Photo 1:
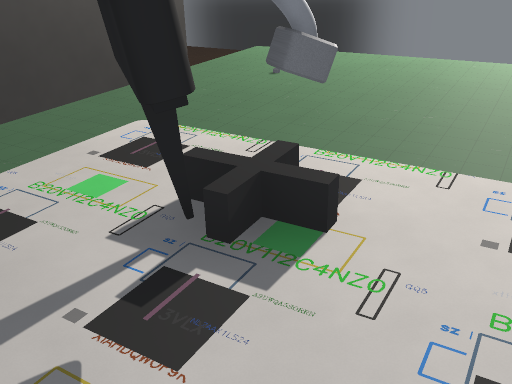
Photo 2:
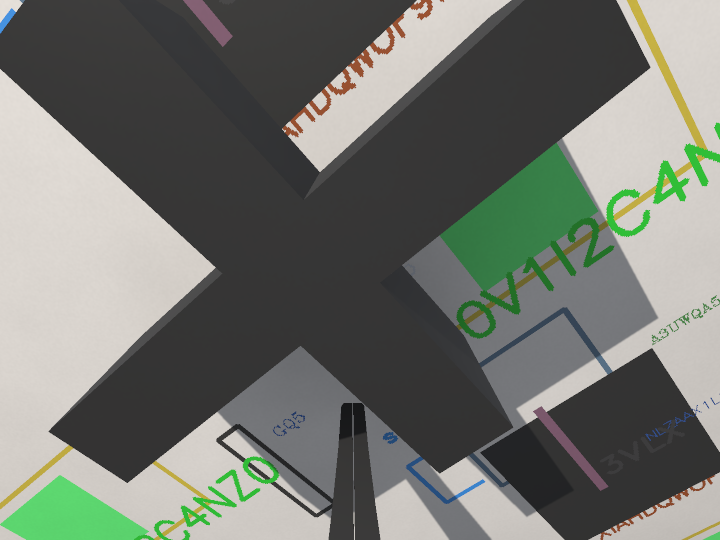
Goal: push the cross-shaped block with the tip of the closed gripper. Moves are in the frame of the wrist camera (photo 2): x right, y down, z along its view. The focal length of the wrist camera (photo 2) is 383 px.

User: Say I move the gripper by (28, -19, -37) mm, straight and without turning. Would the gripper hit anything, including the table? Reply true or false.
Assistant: true

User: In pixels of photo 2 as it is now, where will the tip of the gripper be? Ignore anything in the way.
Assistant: (521, 376)

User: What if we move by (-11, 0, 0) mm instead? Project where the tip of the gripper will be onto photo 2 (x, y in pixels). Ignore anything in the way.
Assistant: (310, 408)

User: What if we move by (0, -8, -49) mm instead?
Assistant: (346, 482)
